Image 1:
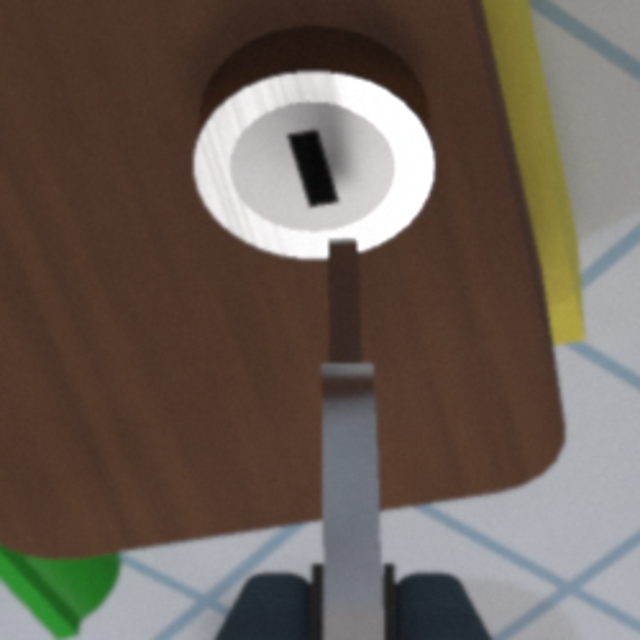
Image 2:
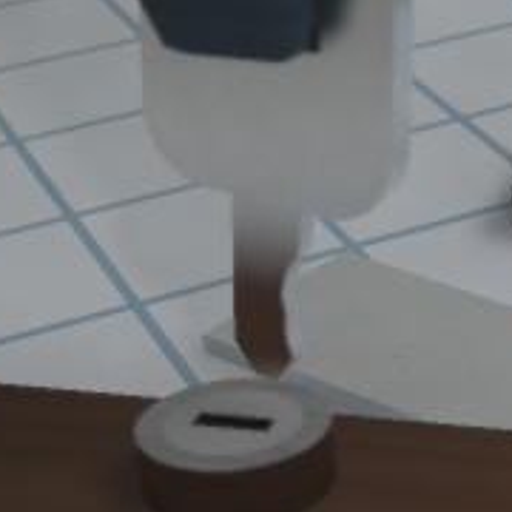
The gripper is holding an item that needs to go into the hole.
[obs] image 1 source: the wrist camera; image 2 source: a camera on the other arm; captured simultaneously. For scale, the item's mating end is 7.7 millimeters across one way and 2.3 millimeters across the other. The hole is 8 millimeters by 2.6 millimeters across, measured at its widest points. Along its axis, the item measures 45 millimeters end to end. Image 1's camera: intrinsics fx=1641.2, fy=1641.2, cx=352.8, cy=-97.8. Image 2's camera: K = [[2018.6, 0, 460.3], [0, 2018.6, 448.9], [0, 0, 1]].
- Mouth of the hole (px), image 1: (313, 168)
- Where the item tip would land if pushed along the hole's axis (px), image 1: (342, 204)
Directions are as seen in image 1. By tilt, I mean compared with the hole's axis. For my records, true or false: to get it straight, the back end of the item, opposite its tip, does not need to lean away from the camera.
True
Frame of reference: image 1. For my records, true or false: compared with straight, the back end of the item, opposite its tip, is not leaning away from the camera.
False
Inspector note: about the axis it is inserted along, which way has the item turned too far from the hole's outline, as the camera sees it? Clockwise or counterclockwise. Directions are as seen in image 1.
clockwise
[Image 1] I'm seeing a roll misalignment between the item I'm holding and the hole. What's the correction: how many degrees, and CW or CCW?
13° CCW
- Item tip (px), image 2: (274, 372)
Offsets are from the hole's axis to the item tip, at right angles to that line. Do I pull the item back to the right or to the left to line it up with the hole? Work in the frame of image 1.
left
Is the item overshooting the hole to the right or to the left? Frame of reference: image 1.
right
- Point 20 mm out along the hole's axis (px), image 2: (212, 233)
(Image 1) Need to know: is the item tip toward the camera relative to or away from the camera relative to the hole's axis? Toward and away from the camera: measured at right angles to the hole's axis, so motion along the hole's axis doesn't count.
Away
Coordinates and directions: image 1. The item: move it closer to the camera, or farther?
Closer
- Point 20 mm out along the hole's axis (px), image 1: (309, 351)
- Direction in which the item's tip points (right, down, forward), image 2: [-0.04, 0.86, 0.50]
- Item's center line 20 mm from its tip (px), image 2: (273, 181)
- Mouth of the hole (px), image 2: (233, 422)
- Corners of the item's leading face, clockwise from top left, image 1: (327, 237), (357, 237), (356, 257), (327, 257)
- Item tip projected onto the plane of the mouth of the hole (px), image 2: (279, 419)
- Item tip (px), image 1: (342, 247)
